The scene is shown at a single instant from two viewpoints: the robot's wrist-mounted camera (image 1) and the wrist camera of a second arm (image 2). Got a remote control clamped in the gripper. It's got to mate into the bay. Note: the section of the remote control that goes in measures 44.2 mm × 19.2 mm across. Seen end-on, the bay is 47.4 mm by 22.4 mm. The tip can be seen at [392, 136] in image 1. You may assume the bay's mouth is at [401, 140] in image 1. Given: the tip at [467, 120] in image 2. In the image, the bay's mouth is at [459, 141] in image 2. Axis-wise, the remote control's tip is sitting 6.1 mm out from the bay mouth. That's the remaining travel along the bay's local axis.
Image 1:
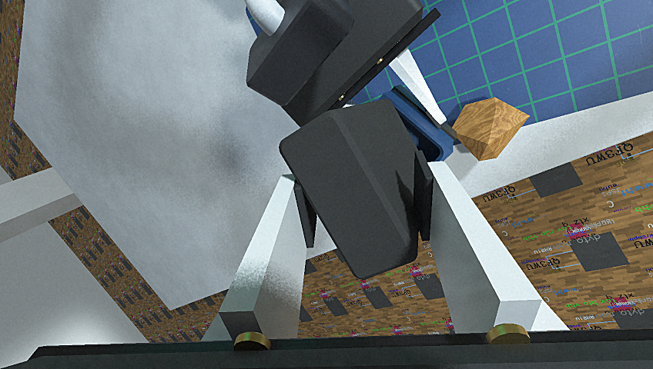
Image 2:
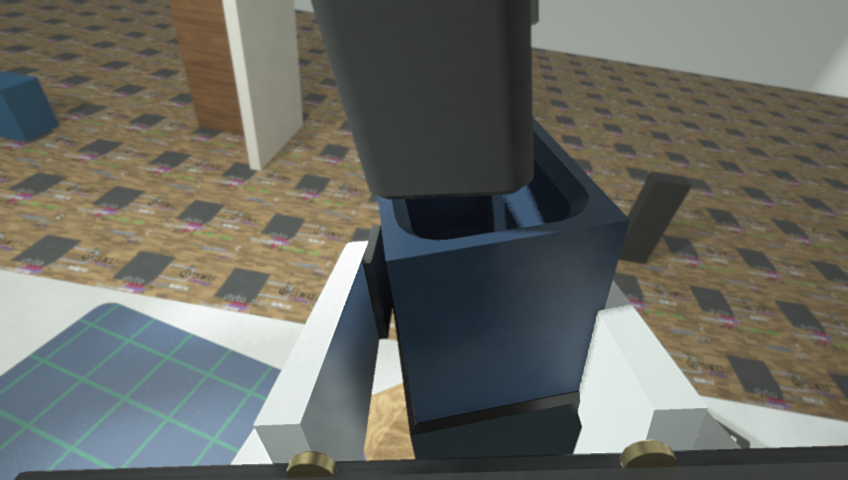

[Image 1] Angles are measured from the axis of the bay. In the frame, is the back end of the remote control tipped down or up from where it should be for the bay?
up
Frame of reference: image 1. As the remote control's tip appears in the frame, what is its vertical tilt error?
Tip tilted down
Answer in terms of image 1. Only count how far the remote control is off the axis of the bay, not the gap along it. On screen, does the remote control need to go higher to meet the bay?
No
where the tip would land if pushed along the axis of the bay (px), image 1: [394, 135]
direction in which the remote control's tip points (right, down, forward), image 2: [0.17, 0.76, 0.62]
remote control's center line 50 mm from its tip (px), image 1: [382, 151]
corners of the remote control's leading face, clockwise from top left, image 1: [364, 114], [388, 100], [420, 159], [396, 171]
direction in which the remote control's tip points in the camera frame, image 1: [0.28, -0.28, 0.92]
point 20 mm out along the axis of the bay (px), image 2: [455, 10]
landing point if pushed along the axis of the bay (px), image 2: [467, 156]
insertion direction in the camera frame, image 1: [0.35, -0.33, 0.88]
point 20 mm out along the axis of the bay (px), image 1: [396, 147]
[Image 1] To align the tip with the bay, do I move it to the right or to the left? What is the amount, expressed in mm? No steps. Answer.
right, 5 mm
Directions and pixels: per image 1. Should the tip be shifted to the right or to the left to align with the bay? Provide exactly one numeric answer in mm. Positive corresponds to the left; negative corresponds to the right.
-5
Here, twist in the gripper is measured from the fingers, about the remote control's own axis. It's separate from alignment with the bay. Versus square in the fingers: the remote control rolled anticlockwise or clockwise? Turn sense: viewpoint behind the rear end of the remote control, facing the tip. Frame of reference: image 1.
anticlockwise
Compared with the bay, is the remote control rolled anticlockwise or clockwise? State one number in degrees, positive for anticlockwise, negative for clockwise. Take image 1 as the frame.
-20
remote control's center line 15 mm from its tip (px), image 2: [454, 10]
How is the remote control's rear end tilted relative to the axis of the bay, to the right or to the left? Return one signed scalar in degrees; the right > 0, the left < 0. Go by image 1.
4
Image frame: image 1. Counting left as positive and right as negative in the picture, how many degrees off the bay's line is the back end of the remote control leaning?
-4°
